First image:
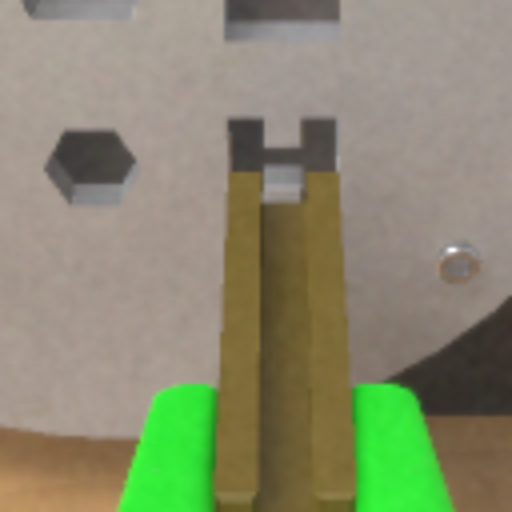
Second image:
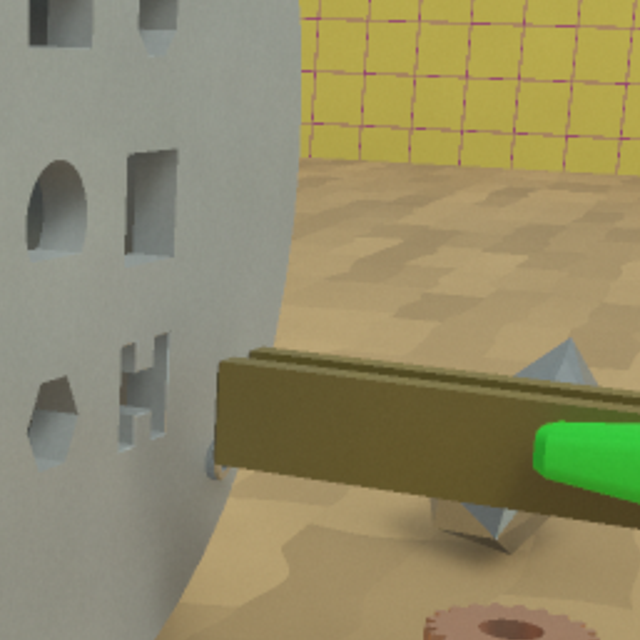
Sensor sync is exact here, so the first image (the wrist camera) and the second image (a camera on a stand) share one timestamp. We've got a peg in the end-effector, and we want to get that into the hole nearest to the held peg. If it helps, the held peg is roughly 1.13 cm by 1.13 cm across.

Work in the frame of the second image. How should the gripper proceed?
It's lined up and straight, so push it straight in.
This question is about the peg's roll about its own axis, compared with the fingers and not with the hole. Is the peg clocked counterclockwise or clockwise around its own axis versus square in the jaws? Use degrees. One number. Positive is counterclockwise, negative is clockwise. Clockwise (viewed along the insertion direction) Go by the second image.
0
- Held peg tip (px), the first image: [283, 218]
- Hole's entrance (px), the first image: [283, 168]
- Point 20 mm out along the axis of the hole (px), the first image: [283, 261]
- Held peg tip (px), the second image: [235, 404]
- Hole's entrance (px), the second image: [144, 391]
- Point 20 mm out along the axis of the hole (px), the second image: [308, 413]
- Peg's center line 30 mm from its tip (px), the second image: [500, 439]
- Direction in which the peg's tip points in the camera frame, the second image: [-0.88, -0.16, 0.45]
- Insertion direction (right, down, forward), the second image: [-0.88, -0.16, 0.45]
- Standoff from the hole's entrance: 11.3 mm
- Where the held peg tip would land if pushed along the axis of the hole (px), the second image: [144, 391]
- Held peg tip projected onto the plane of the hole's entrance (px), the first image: [283, 168]
